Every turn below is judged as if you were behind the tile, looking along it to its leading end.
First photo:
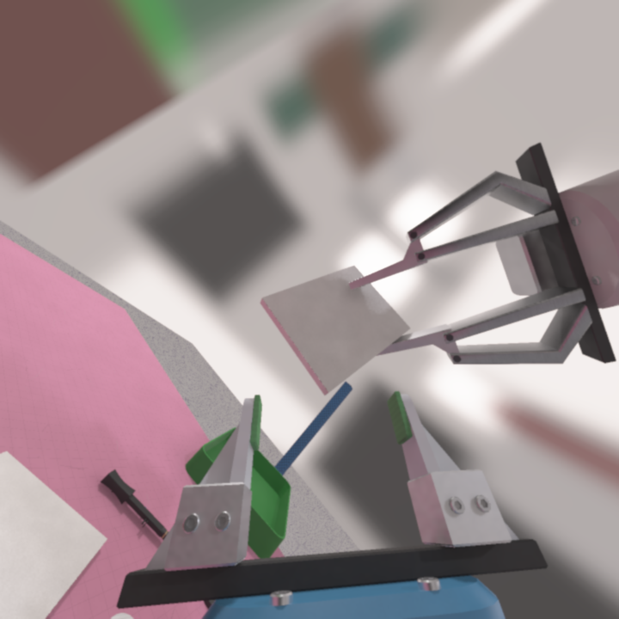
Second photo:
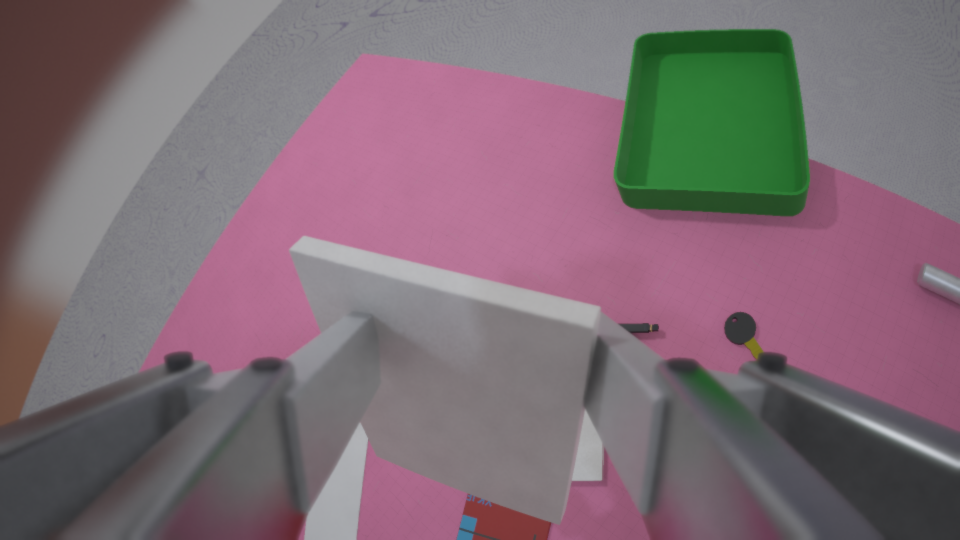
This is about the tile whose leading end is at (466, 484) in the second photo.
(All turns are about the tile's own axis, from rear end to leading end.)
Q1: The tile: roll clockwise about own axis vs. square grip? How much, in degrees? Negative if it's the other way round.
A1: 24
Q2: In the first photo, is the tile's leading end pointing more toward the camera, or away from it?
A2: Toward
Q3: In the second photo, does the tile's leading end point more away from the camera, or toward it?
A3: Away
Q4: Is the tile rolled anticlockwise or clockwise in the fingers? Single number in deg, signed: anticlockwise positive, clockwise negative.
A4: -24
